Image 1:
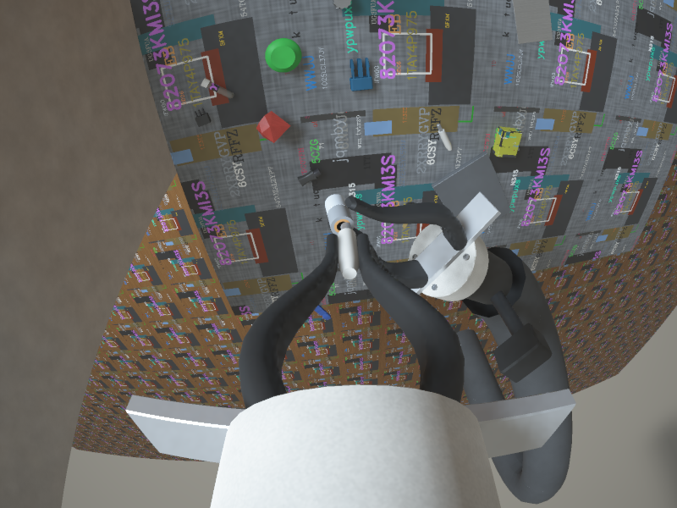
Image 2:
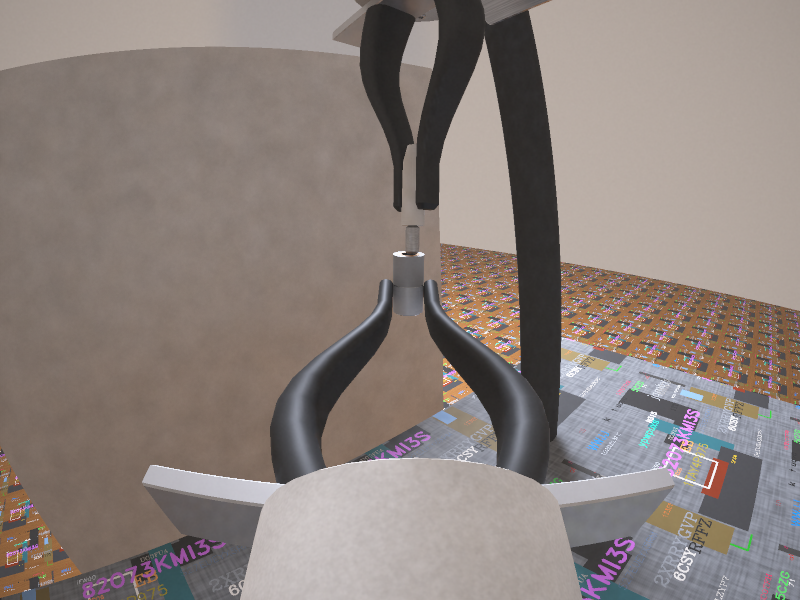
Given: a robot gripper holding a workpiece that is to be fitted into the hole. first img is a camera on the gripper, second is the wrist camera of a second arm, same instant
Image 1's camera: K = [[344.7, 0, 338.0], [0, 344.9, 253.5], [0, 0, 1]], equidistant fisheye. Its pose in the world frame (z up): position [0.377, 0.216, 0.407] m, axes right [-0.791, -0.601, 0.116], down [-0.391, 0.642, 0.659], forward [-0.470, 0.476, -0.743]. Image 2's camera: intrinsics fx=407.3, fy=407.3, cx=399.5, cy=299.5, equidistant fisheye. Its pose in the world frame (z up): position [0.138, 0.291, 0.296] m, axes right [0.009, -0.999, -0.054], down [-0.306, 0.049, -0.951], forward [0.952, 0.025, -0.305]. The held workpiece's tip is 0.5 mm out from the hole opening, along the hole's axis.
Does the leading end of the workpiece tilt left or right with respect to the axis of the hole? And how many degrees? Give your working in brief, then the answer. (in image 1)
Leading end at x=346, y=226
30 mm back along its center line: x=348, y=256
If it were straight, that would be at x=357, y=263
The difference has a component of 7.0 px left
At about 2.22 px/mm, that's 7.0 / 2.22 = 3.2 mm
Its rear end leans asin(3.2 / 30) = 6° that way, so its leading end points right
Answer: right, 6 degrees
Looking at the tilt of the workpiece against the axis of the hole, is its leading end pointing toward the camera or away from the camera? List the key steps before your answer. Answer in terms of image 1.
Leading end at x=346, y=226
30 mm back along its center line: x=348, y=256
If it were straight, that would be at x=357, y=263
The difference has a component of 8.0 px toward the camera
At about 1.67 px/mm, that's 8.0 / 1.67 = 4.8 mm
Its rear end leans asin(4.8 / 30) = 9° that way, so its leading end points away from the camera
Answer: away
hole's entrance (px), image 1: x=342, y=226
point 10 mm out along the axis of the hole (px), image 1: x=345, y=237
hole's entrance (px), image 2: x=408, y=254
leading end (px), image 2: x=412, y=253
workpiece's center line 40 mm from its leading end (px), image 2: x=414, y=153
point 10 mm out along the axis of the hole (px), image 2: x=409, y=229
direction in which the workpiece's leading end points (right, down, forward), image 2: [-0.03, 0.99, 0.13]
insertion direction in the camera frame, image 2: [-0.01, 0.95, 0.31]
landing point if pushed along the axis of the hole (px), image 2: x=412, y=254
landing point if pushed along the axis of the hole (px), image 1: x=345, y=225
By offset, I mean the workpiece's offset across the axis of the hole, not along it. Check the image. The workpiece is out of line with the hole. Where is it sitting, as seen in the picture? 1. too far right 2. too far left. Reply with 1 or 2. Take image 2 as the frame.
1
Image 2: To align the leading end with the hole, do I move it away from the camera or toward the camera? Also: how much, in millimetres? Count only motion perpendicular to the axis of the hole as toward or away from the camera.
away, 1.3 mm
